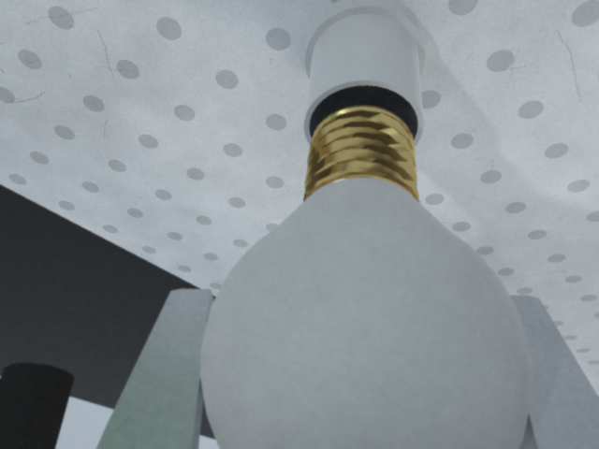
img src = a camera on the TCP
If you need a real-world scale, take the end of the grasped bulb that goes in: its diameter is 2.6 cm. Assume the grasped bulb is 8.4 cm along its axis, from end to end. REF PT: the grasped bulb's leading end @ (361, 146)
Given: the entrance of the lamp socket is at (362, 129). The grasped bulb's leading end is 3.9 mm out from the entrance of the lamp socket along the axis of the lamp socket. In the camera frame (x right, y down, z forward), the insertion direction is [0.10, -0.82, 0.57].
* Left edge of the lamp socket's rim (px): (309, 129)
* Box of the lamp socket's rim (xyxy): [309, 85, 417, 166]
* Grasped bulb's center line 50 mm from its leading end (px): (358, 320)
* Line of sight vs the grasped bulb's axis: 38°
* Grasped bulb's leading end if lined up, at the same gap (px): (362, 140)
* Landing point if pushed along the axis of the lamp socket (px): (361, 135)
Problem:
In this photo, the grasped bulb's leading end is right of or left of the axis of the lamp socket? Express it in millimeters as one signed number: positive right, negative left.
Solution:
-0.3
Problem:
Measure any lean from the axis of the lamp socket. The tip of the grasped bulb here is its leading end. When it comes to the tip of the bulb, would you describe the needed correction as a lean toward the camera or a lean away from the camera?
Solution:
Toward
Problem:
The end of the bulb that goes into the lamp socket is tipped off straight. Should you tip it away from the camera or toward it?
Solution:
toward
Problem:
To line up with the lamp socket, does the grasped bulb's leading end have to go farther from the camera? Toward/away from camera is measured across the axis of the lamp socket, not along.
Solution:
No
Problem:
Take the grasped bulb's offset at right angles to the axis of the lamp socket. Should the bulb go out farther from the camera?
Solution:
No
